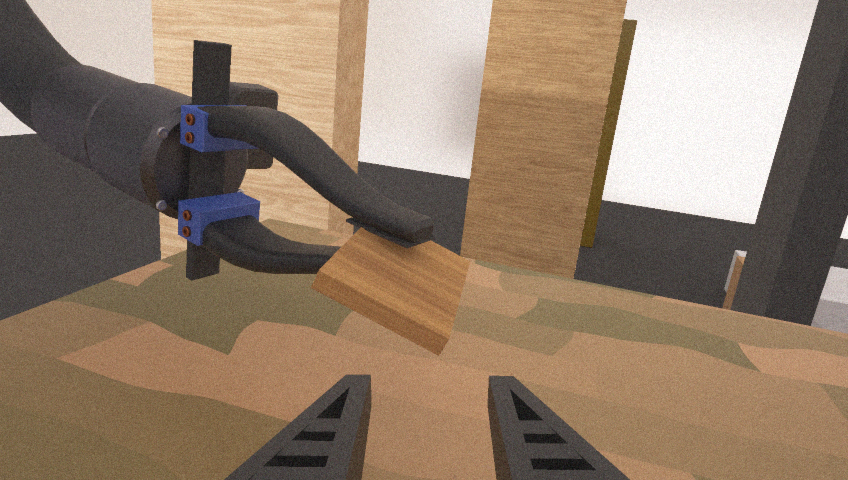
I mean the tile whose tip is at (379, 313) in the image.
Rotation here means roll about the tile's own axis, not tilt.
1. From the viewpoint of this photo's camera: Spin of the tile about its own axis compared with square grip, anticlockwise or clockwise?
clockwise

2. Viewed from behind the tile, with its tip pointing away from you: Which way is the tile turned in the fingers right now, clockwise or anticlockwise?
anticlockwise

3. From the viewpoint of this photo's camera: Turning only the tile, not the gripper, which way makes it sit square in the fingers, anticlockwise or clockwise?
anticlockwise
